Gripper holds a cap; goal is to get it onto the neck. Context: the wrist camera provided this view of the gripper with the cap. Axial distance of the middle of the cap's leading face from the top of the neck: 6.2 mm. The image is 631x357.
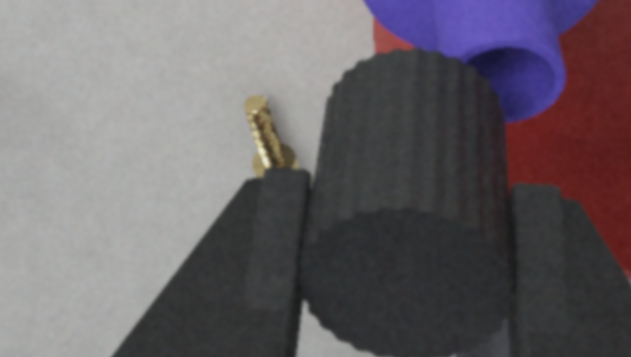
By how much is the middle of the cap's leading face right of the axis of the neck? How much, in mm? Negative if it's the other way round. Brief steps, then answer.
Leading end at (413,121), neck at (503,83)
Gap along the axis ≈ 6.2 mm
Pushed straight on, it lands at (410,81)
Its miss has a component of 92.3 px left
Scale that way ≈ 8.56 px/mm
Offset = 92.3 / 8.56 = 10.8 mm
=> -10.8

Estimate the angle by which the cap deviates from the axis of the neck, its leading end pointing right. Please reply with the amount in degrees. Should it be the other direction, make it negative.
4

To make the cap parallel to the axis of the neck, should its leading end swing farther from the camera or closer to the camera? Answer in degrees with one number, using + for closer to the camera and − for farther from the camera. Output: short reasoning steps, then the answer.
If it were straight, the cap would be seen about 47° from end-on
It's seen about 39° from end-on
Its back end leans 47 - 39 = 8° closer to the camera, so its leading end points farther from the camera
=> 8
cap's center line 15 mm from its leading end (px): (408,214)
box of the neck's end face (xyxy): [442, 38, 565, 124]
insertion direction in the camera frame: [0.03, -0.62, 0.78]
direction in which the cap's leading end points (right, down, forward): [0.13, -0.50, 0.85]
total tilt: 10°
